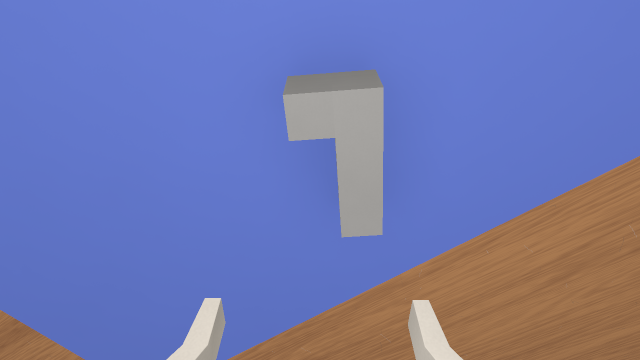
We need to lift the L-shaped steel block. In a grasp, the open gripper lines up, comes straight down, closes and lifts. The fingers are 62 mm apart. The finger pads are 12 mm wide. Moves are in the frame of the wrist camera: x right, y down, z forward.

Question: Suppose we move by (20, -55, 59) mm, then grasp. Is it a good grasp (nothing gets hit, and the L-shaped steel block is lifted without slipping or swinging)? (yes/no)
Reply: yes
